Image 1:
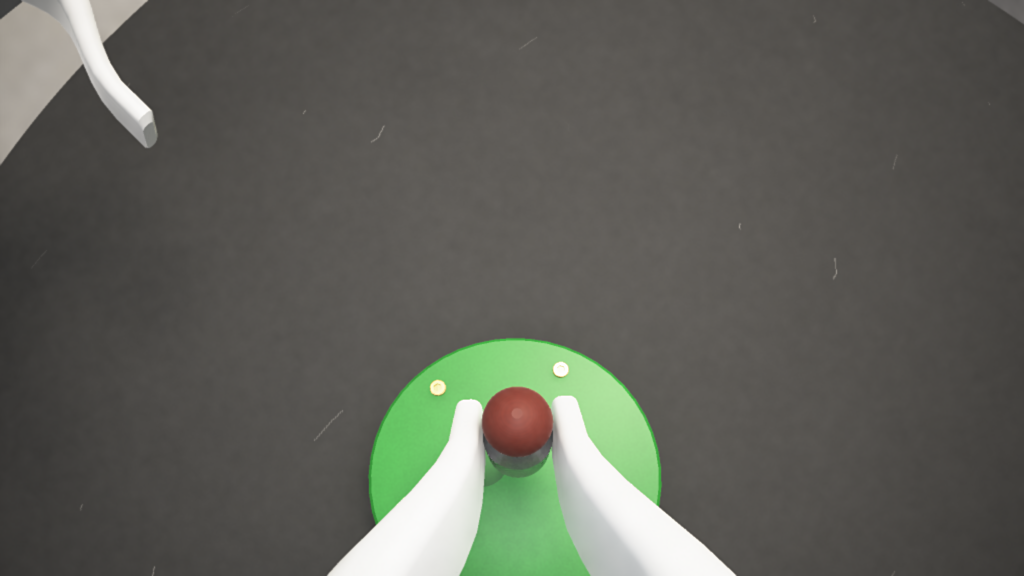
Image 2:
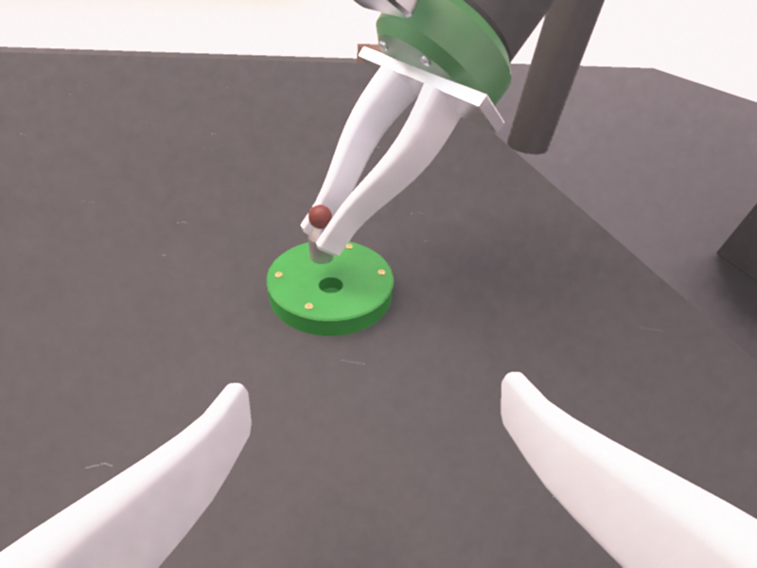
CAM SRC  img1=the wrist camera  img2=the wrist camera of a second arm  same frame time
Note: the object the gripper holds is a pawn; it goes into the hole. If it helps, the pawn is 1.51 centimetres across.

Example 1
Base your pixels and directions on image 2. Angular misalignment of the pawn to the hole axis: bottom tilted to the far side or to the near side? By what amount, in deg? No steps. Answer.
far side, 0.7°

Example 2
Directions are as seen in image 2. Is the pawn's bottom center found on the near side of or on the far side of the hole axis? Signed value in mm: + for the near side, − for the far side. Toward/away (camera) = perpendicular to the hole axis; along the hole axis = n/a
-8.9

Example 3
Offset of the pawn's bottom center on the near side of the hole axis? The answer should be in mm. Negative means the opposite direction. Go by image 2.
-8.9
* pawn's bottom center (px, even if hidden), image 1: (518, 447)
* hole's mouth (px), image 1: (480, 459)
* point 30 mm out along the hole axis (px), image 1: (470, 440)
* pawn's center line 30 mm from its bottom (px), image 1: (517, 419)
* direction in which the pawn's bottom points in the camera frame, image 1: [0.02, 0.47, 0.88]
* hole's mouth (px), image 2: (330, 285)
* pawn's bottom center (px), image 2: (322, 257)
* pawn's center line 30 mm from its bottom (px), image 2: (320, 213)
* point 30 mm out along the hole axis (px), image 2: (330, 244)
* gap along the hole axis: 14.9 mm
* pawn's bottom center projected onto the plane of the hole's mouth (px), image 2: (322, 276)
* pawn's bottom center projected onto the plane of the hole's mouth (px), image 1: (518, 456)
